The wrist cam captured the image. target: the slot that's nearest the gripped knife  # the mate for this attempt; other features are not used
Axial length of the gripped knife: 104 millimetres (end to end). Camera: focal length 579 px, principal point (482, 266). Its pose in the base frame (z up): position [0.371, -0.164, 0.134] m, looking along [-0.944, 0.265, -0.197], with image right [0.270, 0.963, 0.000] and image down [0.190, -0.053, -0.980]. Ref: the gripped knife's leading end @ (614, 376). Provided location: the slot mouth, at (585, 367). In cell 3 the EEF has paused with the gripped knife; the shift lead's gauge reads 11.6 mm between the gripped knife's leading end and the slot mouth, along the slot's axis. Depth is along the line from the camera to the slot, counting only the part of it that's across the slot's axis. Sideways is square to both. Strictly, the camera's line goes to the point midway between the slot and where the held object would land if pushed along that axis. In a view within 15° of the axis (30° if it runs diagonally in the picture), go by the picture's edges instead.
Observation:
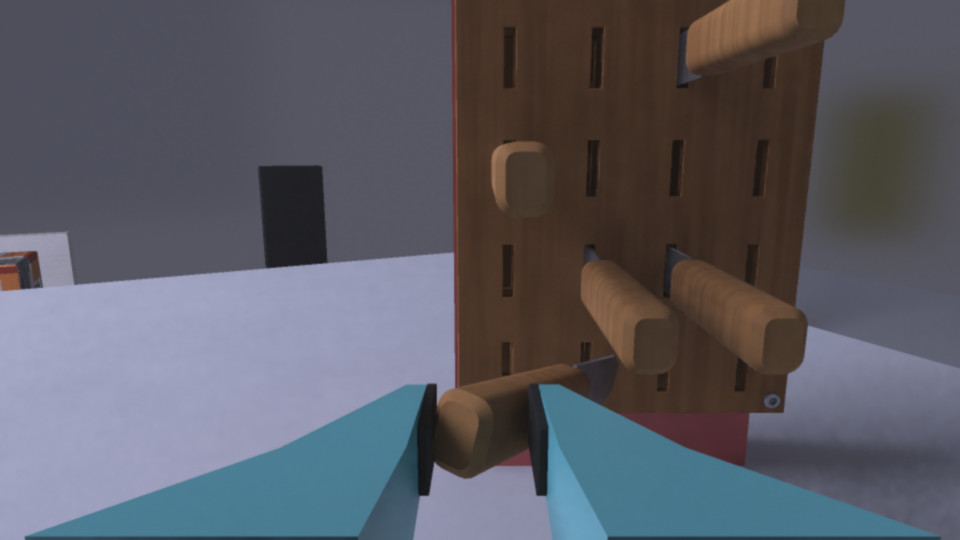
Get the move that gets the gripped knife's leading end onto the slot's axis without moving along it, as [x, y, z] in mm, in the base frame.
[-2.1, -7.5, -1.0]
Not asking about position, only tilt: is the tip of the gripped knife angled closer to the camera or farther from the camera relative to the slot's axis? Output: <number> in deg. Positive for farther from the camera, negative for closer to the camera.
+27
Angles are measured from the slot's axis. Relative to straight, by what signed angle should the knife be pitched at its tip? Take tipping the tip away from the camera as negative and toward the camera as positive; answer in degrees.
+27°
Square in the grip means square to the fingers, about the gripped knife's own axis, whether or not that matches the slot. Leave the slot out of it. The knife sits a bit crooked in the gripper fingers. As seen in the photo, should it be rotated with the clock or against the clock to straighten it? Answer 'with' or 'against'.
against
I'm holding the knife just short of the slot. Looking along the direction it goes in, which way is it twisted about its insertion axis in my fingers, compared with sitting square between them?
Clockwise
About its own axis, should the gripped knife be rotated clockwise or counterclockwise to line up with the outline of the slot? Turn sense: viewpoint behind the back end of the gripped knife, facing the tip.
Counterclockwise
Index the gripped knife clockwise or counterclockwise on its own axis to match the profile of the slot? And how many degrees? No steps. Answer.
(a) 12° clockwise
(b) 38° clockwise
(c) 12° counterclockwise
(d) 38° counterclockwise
c
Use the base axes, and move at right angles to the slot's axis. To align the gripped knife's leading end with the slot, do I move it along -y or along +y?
-y
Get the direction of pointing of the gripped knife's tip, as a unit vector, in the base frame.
[-0.68, 0.69, -0.24]
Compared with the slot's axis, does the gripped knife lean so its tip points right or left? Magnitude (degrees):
Right, 18°
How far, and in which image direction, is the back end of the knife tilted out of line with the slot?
18° to the left
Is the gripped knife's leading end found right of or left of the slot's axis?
Right
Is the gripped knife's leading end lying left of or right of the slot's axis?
Right
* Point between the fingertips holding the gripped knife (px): (482, 412)
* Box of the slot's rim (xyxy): [579, 342, 591, 391]
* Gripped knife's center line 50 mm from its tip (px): (561, 396)
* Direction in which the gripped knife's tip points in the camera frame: [0.48, 0.06, 0.87]
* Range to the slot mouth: 21.5 cm
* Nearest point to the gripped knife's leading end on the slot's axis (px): (591, 379)
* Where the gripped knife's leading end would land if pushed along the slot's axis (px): (607, 364)
